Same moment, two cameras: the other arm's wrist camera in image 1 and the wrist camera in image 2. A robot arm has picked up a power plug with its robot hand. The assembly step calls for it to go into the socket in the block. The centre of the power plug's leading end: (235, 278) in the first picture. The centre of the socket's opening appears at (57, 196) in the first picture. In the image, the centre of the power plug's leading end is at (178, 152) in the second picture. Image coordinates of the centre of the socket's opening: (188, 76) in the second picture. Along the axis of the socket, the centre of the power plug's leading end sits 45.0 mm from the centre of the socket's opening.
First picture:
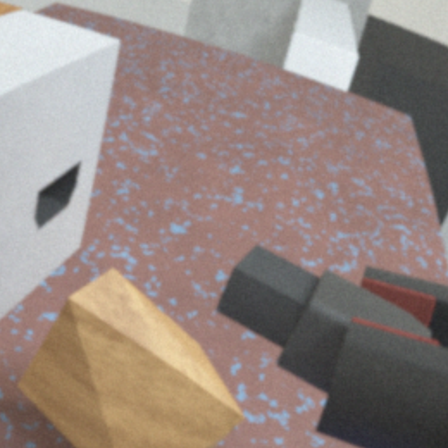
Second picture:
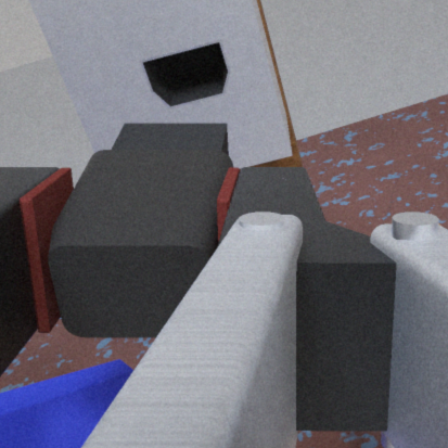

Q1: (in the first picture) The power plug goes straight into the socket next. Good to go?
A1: No. Tilt the power plug's rear end 2° up in the image and 3° away from the camera, pivoting on its leading end. Roll it 13° counterclockwise, as seen from its rear end. Move the power plug 0.7 mm down in the image and 0.6 mm toward the camera. Then guide it straight in.
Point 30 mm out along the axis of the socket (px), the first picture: (172, 251)
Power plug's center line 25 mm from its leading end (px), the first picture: (336, 333)
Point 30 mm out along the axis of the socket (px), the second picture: (180, 124)
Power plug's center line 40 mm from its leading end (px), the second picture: (139, 275)
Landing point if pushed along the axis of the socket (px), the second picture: (192, 74)
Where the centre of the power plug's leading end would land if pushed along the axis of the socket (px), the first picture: (59, 194)
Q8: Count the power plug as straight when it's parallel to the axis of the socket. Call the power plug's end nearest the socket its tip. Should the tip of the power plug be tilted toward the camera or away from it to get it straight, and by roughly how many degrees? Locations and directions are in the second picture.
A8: Away from the camera, 2°
